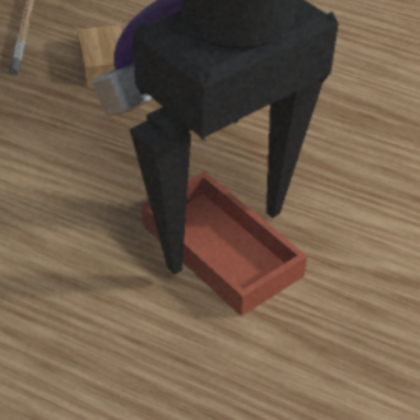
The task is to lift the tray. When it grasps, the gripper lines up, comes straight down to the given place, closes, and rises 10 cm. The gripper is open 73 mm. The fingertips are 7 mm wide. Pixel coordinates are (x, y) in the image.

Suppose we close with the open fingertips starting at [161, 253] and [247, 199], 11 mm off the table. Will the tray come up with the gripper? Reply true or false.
true
